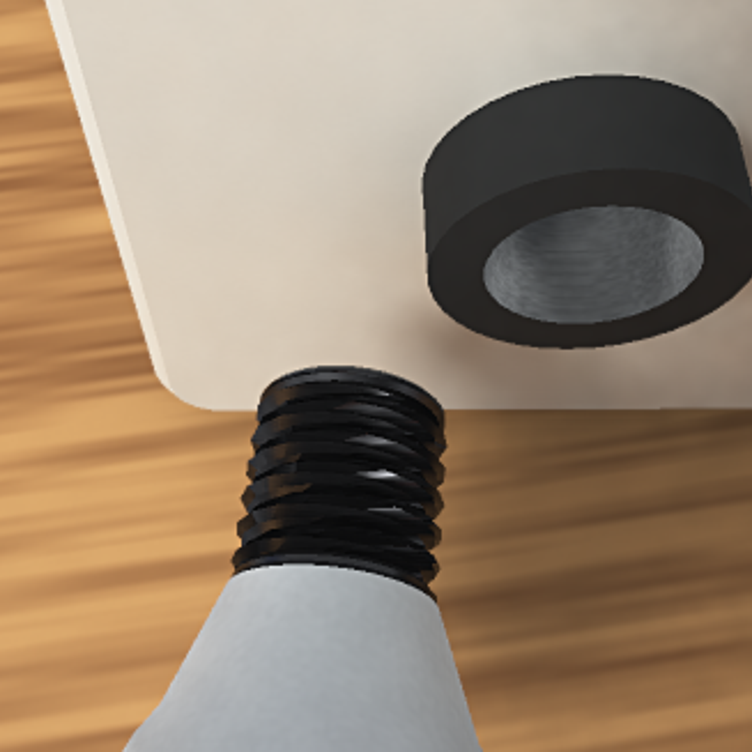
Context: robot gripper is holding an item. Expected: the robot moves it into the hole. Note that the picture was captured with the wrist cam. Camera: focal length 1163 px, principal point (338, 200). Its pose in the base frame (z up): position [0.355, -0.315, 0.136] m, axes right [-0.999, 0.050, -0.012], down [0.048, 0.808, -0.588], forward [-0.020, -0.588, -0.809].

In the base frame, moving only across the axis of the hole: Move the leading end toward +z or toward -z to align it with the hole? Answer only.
+z
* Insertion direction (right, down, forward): [0.00, -0.81, 0.59]
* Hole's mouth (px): (592, 269)
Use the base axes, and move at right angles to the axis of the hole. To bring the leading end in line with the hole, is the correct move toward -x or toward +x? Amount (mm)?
-x, 21 mm
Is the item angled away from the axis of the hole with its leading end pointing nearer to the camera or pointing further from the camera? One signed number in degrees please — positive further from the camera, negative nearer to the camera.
1
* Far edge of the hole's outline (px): (587, 322)
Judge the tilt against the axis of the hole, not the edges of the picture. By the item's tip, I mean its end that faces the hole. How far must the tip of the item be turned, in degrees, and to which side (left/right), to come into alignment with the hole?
6 degrees, left
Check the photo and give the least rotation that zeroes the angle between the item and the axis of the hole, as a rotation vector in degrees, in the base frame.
[0, 0, 6]
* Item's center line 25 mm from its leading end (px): (319, 709)
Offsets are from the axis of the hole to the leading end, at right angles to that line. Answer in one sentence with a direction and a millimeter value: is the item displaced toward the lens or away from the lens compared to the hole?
It is displaced 7 mm away from the lens.
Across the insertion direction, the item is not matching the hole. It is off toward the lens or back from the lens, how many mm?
Back from the lens, 7 mm.
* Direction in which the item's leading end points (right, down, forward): [0.11, -0.80, 0.59]
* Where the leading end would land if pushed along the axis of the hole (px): (352, 324)
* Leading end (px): (352, 407)
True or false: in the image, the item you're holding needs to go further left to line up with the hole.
False
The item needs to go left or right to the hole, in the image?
Right
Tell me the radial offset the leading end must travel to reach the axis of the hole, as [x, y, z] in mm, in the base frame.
[-20.5, 1.0, 9.2]
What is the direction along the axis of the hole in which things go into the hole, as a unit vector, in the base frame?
[-0.05, -1.00, 0.00]
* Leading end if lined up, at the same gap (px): (605, 356)
